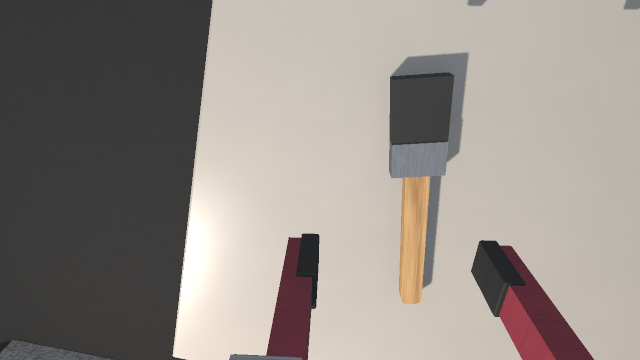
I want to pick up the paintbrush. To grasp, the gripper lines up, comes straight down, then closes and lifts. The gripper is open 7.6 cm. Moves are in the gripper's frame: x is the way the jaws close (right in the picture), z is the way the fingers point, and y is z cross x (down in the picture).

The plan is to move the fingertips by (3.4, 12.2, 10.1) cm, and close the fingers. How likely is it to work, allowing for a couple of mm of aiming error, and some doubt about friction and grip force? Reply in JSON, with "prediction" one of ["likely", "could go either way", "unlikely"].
{"prediction": "likely"}

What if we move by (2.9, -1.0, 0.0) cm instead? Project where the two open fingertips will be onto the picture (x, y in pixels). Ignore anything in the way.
(380, 235) and (541, 242)

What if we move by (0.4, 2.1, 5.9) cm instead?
(327, 220) and (441, 224)

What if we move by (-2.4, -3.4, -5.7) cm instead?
(235, 274) and (486, 285)

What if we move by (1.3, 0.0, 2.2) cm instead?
(343, 225) and (482, 230)
